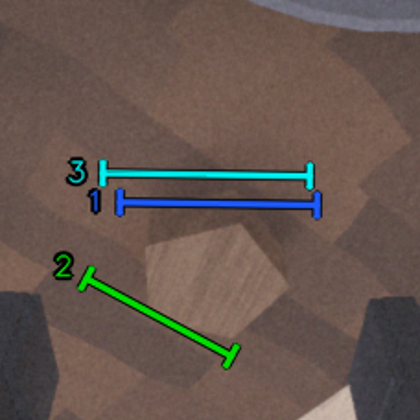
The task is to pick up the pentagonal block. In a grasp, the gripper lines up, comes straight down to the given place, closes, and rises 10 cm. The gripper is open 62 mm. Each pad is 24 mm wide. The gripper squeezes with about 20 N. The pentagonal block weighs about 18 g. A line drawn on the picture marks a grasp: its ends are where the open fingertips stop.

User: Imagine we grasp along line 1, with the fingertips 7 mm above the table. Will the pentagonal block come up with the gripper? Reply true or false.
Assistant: true
